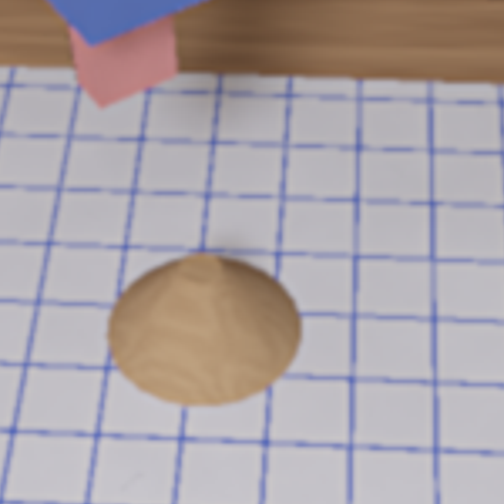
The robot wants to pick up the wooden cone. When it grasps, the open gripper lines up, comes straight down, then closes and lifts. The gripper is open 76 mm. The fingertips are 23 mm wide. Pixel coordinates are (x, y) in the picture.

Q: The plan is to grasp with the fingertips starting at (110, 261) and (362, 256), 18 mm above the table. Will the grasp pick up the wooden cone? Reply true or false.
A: false
